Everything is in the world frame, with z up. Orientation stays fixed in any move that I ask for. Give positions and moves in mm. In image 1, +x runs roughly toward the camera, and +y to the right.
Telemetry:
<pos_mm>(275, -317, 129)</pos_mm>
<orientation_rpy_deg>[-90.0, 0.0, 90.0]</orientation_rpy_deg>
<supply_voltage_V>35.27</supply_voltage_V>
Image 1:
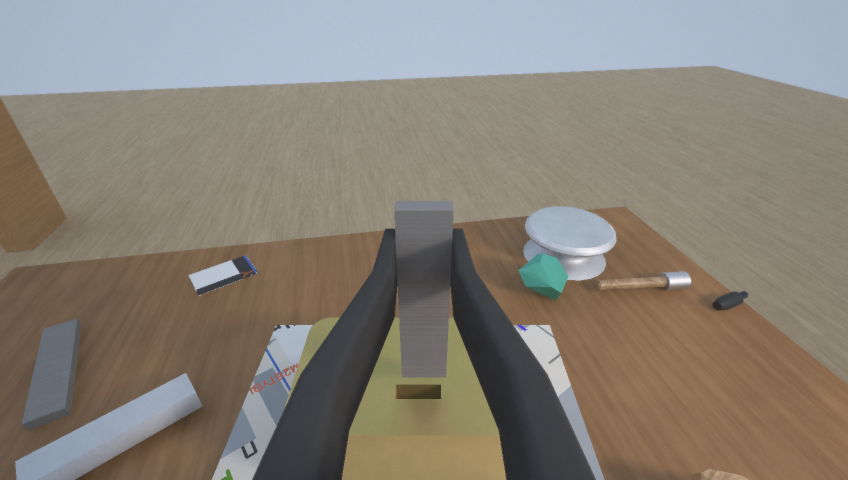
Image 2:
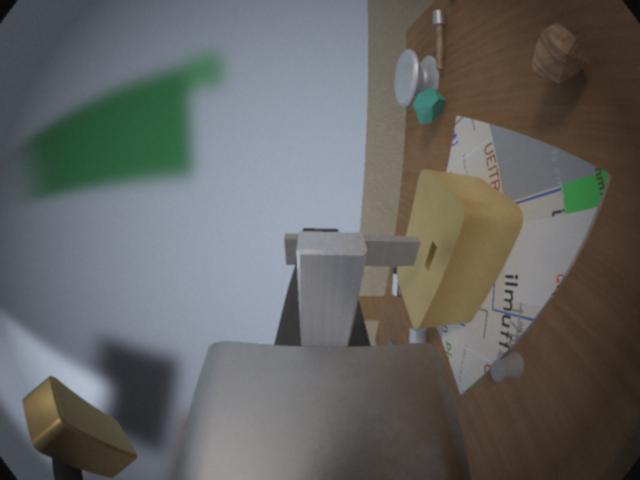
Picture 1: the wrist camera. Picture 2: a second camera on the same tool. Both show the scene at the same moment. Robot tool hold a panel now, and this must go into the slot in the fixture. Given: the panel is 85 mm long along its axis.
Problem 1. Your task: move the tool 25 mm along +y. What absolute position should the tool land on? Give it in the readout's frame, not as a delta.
(275, -292, 129)
